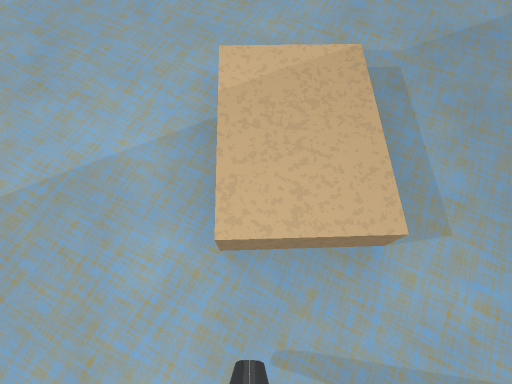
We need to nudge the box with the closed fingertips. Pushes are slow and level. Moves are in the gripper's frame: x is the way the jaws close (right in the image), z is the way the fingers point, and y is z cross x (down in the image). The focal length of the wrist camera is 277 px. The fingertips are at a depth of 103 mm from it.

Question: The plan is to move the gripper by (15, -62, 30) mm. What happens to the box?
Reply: It slides along with almost no turn.

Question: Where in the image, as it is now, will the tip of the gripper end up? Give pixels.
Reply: (285, 194)

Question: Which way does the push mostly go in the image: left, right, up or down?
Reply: up

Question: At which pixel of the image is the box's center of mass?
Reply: (296, 139)
